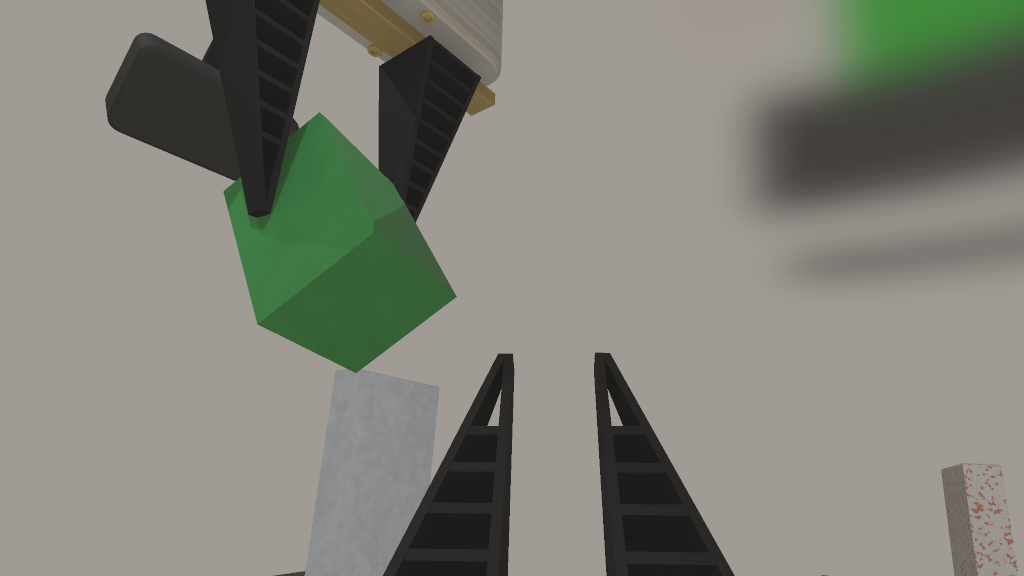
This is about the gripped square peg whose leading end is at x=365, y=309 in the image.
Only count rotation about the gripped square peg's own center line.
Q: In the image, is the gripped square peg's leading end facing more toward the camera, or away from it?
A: toward
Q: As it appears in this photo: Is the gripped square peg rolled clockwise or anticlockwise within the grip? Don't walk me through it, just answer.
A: clockwise
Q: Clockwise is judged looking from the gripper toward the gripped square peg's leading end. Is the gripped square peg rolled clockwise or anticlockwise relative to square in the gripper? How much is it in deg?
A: 15° anticlockwise
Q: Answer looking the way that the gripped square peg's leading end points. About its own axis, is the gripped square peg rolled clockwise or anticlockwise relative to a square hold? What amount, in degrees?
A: 15° anticlockwise
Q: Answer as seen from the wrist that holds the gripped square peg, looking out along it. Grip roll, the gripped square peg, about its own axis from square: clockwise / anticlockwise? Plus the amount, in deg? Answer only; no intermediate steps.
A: 15° anticlockwise
